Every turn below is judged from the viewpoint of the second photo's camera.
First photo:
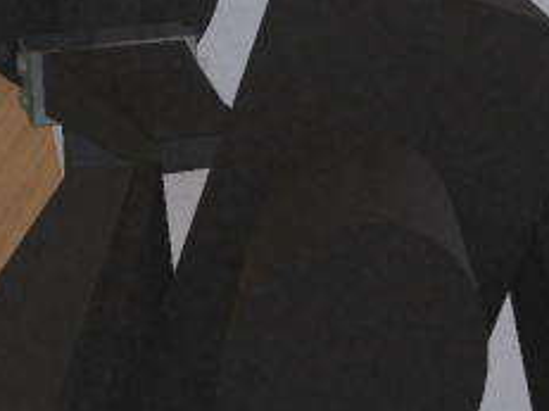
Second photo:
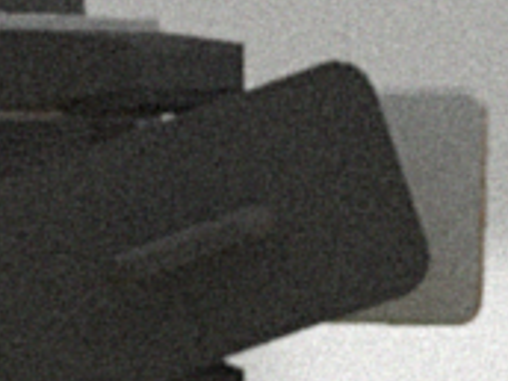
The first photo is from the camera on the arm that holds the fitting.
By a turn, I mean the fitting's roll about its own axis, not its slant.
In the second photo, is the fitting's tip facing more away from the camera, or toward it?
Toward
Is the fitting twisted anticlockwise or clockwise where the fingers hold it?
Anticlockwise
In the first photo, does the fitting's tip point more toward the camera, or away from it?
Away
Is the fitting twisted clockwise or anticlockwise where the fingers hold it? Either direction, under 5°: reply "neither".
Anticlockwise
